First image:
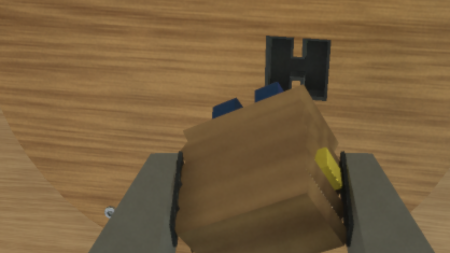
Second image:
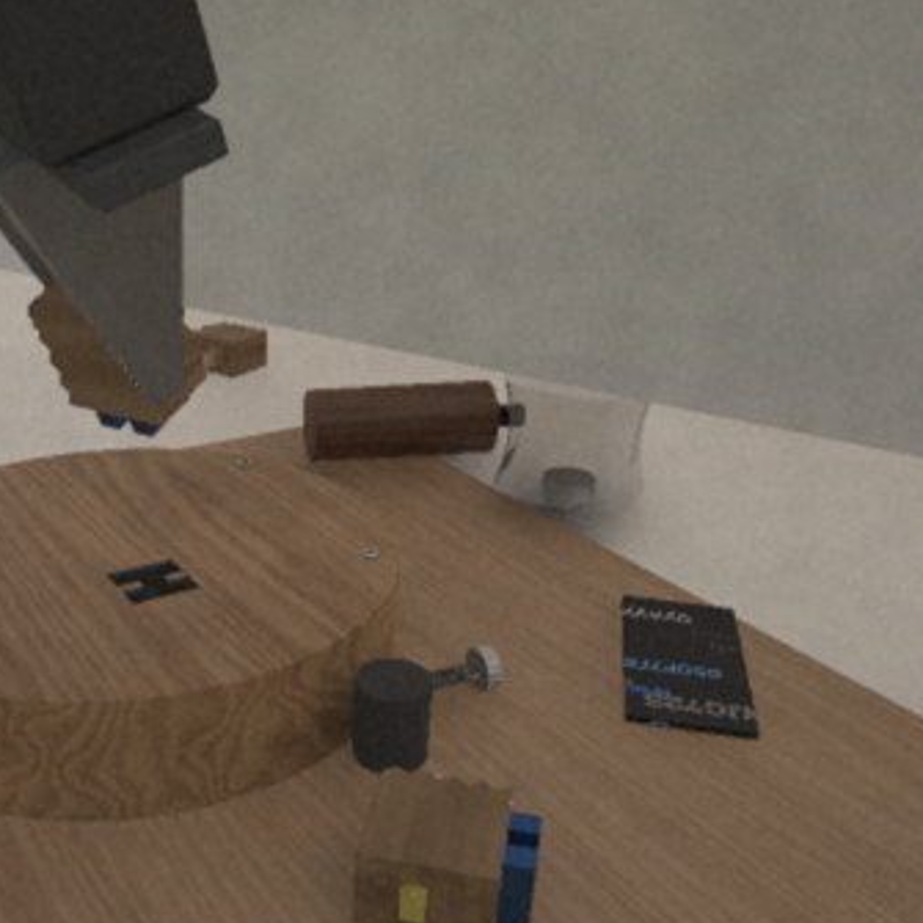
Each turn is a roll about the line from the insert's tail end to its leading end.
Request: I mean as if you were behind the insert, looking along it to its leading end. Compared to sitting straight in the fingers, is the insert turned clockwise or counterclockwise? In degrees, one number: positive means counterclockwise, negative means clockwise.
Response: 27
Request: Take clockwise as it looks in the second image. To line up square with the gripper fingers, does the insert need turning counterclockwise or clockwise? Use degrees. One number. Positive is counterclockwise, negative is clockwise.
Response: -27
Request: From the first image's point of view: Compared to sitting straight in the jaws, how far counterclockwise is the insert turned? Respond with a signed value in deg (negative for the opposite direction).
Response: 27
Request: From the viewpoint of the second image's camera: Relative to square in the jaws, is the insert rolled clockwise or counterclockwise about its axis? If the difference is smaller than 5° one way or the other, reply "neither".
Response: Counterclockwise
